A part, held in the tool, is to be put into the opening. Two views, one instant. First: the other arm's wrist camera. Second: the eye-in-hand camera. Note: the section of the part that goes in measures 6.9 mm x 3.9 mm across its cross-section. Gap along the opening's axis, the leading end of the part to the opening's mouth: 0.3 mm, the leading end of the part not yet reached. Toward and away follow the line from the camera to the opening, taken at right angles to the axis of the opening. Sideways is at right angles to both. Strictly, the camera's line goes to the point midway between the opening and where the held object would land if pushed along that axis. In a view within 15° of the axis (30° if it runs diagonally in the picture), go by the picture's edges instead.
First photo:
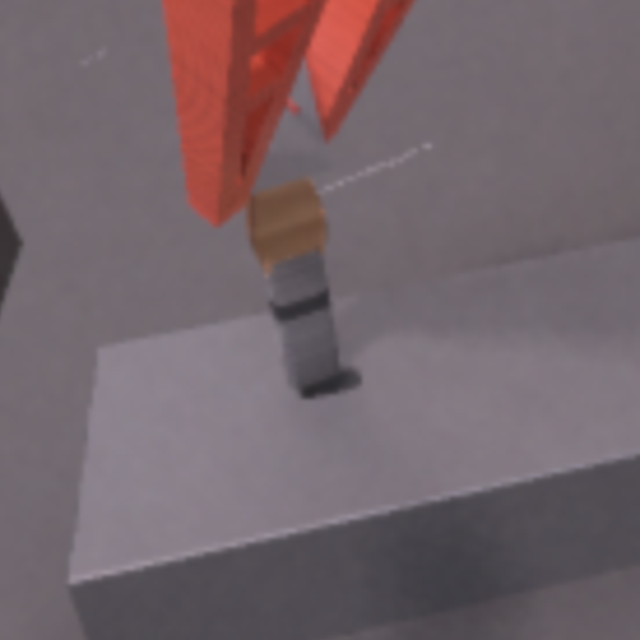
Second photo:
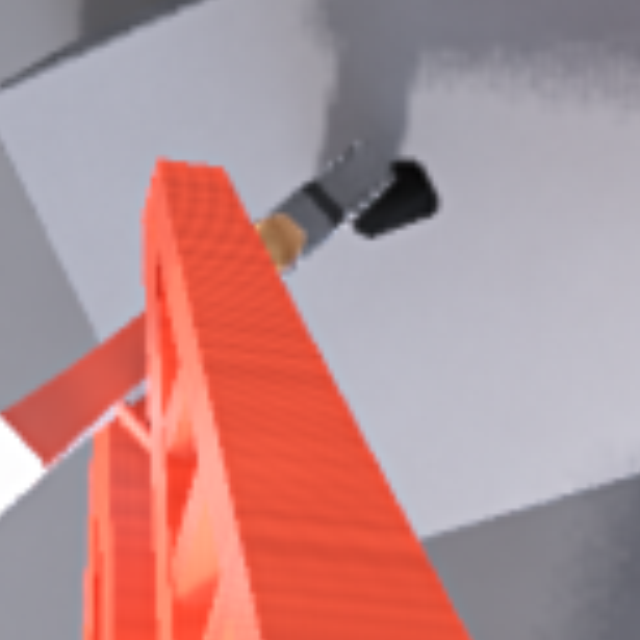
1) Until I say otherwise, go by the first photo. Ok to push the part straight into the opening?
Not yet. Swing the part's rear end 2.6° to the left, pivoting on its tip. Twist it 18.8° clockwise, as seen from its rear end. Move the part 1.8 mm to the right and 2.3 mm toward the viewer. Then slide it straight in.

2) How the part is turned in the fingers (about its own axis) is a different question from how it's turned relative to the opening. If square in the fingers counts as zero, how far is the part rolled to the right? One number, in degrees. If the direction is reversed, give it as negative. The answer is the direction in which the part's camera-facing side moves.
-25.8
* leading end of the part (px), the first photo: (312, 374)
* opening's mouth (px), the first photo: (329, 383)
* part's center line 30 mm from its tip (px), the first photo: (276, 168)
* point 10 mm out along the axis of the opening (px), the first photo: (315, 318)
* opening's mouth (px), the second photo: (388, 198)
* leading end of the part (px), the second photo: (353, 182)
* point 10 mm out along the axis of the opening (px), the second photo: (333, 244)
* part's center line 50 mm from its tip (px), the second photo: (43, 432)
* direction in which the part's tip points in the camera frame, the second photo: [0.43, -0.28, 0.86]
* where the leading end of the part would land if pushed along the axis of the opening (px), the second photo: (355, 181)
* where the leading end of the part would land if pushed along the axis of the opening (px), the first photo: (313, 376)
